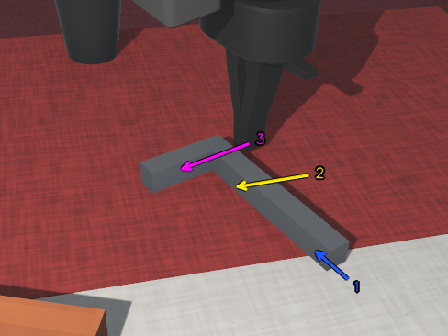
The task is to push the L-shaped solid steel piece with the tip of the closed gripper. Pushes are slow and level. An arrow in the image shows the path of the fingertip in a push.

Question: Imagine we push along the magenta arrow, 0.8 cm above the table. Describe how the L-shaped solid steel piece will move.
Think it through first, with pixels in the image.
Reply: The push goes from (248, 144) to (182, 168).
In the image, it goes mostly left.
The center of mass is at (242, 188).
The push's line passes above the center of mass.
Pushing left, above the center of mass, turns it counterclockwise.
Answer: It slides, and turns counterclockwise by about 30° (seen from above).
